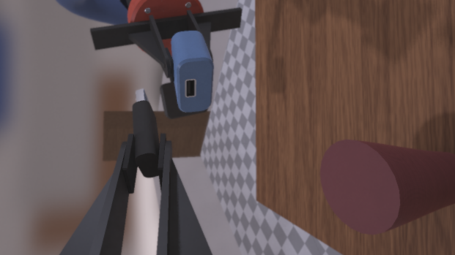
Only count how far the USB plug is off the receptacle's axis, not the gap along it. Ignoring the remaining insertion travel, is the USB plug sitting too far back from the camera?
No.
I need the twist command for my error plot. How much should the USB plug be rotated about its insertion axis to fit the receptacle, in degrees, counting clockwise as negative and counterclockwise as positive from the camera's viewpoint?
-11°
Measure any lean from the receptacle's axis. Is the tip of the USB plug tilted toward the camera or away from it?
away
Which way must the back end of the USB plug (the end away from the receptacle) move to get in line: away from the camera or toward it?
Away from the camera
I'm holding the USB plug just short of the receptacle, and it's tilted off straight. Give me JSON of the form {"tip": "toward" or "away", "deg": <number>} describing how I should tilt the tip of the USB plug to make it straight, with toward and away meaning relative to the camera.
{"tip": "toward", "deg": 2}
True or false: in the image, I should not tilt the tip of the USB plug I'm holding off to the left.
True
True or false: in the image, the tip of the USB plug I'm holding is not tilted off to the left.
False
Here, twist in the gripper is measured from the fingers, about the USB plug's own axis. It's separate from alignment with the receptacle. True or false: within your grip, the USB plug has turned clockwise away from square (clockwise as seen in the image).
False
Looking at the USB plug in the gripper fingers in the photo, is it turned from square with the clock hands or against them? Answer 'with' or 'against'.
against
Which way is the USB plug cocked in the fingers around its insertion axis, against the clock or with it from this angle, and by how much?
Against the clock, 12°
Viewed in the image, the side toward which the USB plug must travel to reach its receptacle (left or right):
Right
